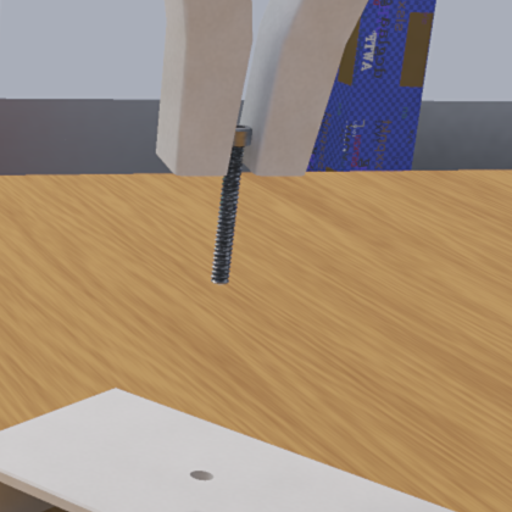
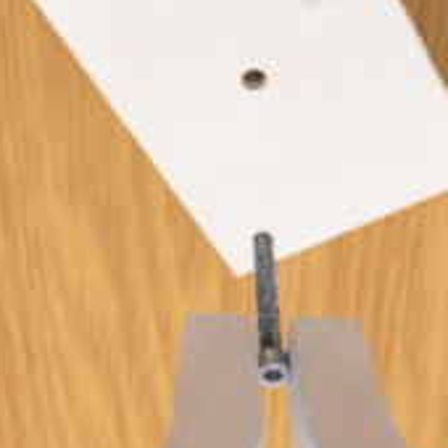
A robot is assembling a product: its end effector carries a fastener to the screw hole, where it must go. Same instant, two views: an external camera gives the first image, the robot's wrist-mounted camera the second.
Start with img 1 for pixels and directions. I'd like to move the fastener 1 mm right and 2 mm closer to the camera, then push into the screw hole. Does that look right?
Yes. It's already straight, so go ahead.
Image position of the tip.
[219, 282]
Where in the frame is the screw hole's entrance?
[201, 475]
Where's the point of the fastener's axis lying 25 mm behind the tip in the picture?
[237, 126]
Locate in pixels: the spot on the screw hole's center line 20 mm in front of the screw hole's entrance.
[215, 360]
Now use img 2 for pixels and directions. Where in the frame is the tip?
[262, 238]
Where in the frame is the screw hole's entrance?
[254, 80]
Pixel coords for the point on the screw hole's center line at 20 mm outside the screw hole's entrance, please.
[260, 167]
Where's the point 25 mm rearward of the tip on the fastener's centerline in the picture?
[272, 375]
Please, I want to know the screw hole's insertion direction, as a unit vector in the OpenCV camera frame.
[-0.04, -0.76, 0.65]
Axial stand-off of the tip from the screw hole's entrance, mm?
32 mm
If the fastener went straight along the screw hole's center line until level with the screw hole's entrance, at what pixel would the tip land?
[252, 91]
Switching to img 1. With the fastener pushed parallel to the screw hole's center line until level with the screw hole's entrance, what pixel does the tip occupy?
[197, 470]
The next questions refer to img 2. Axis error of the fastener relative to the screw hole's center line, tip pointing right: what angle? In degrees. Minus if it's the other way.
0
